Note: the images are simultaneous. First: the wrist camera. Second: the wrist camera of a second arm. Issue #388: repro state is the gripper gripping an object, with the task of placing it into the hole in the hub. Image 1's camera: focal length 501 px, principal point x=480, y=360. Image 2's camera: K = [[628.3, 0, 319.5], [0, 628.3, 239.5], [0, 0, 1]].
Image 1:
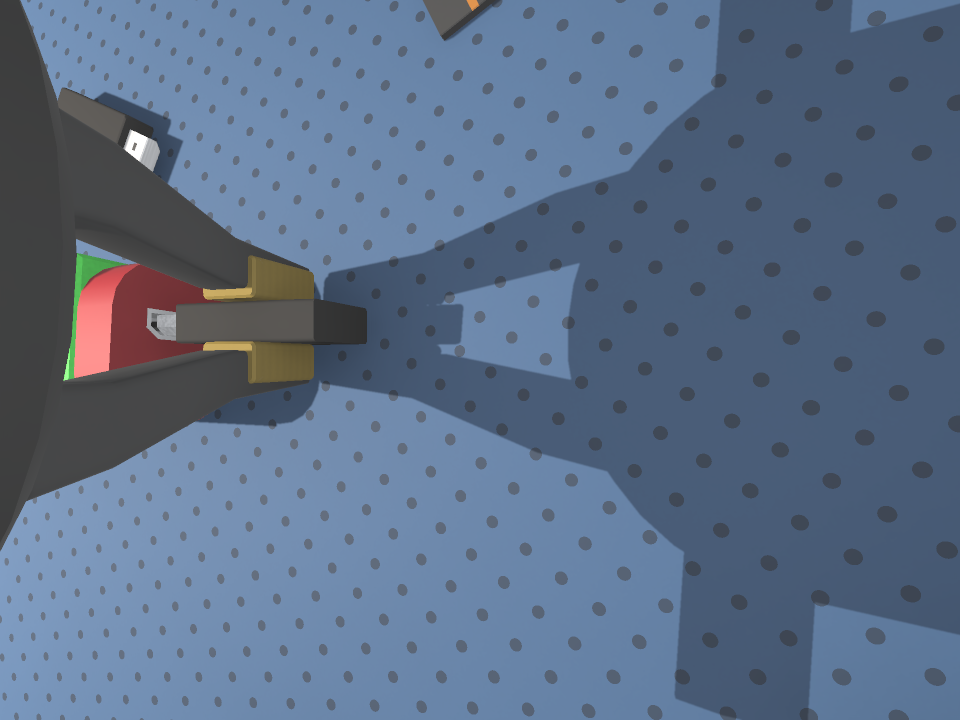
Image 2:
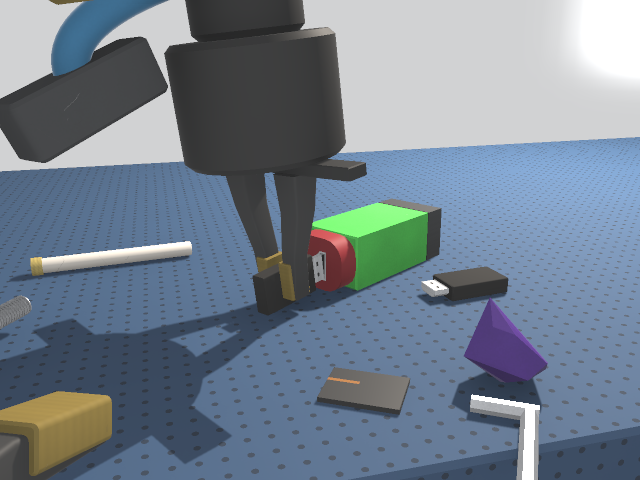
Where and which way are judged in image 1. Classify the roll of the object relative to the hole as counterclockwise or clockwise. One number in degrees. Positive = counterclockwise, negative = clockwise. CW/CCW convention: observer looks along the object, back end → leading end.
+3
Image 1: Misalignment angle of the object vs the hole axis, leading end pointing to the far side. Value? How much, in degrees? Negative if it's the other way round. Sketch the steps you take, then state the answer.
If it were straight, the object would be seen about 37° from end-on
It's seen about 42° from end-on
Its back end leans 42 - 37 = 5° to the far side, so its leading end points to the near side
Final answer: -5
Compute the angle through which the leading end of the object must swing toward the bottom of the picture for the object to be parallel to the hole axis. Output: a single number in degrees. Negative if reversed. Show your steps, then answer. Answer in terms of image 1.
Leading end at x=182, y=327
30 mm back along its center line: x=287, y=324
If it were straight, that would be at x=279, y=322
The difference has a component of 2.4 px toward the bottom of the picture
At about 4.56 px/mm, that's 2.4 / 4.56 = 0.5 mm
Its back end leans asin(0.5 / 30) = 1° that way, so its leading end points toward the top of the picture
Final answer: +1
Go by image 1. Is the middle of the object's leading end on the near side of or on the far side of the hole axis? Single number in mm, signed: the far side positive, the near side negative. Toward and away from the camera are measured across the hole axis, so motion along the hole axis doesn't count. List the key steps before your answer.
Image 1: leading end at x=182, y=327, hole at x=180, y=327
Image 2: leading end at x=320, y=265, hole at x=321, y=265
Let g be the gap along the axis, d the offset away from image 1's camera, and s the offset downward in image 1
s ≈ 0.1 mm
In image 1 it looks 0.4 mm out along the axis: 0.6 g + 0.8 d = 0.4
In image 2 it looks -0.1 mm across the axis (down is positive): 0.95 d - 0.33 s = -0.1
Solving: g = 0.8 mm, d = -0.1 mm
Final answer: -0.1
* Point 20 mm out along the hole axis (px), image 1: x=242, y=324
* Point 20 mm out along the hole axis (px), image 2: x=295, y=275
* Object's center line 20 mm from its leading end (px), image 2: x=294, y=278
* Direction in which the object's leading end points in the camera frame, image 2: [0.68, -0.31, 0.66]
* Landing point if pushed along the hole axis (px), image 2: x=321, y=265
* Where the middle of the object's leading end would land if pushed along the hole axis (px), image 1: x=180, y=327
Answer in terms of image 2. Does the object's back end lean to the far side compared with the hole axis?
Yes
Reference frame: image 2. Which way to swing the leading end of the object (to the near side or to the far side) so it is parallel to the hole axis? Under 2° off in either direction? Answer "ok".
Far side
